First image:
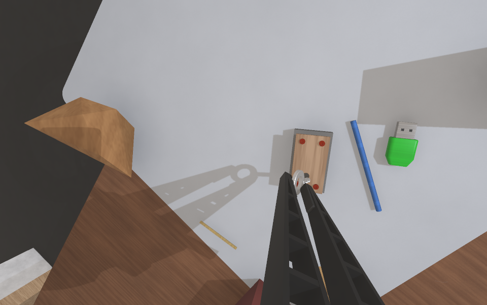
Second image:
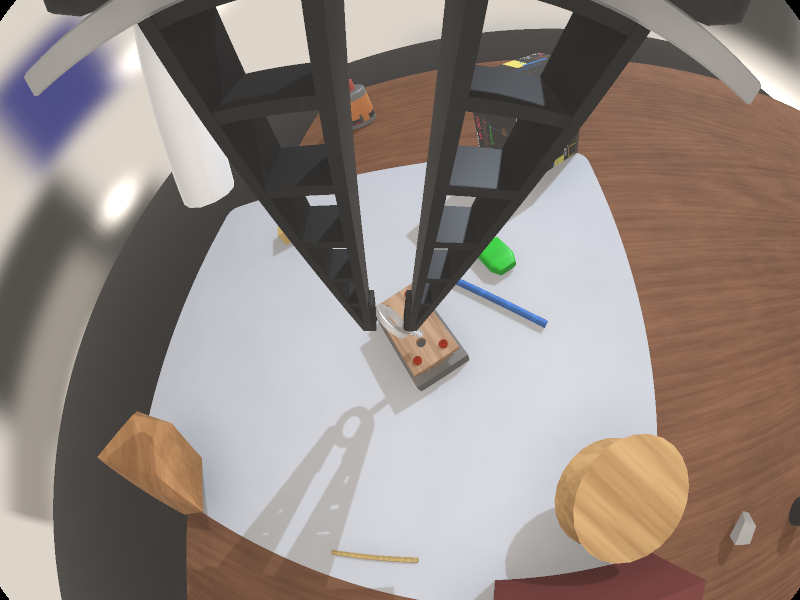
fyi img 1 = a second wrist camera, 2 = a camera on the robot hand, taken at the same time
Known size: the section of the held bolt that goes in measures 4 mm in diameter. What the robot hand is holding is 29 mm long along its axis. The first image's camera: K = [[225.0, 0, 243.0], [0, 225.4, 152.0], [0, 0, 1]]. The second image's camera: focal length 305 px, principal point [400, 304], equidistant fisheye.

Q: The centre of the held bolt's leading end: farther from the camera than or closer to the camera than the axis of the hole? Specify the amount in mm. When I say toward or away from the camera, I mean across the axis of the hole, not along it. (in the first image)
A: 1 mm farther

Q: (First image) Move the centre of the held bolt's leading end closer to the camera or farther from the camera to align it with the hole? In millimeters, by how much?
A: 1 mm closer

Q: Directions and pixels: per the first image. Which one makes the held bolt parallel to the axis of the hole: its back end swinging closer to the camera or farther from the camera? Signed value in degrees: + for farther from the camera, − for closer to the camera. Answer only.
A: 9.8

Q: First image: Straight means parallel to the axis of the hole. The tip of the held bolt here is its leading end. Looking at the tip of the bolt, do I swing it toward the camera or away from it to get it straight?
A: Toward

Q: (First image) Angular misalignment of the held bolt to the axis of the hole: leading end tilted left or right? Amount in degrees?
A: 19.3° right

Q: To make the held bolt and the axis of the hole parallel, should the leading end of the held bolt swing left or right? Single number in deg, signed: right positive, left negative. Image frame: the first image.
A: -19.3

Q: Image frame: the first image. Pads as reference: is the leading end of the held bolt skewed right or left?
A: Right
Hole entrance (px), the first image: [305, 176]
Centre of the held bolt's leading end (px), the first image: [307, 180]
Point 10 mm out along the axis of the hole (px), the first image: [305, 179]
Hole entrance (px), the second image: [420, 342]
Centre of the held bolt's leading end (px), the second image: [419, 334]
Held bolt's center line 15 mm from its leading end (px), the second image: [399, 324]
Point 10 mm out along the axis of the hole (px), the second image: [415, 334]
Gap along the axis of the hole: 9 mm
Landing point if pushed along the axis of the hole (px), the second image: [424, 341]
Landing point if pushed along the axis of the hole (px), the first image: [308, 176]

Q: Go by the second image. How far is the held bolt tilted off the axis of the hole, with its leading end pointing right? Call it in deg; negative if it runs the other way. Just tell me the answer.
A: 21.4
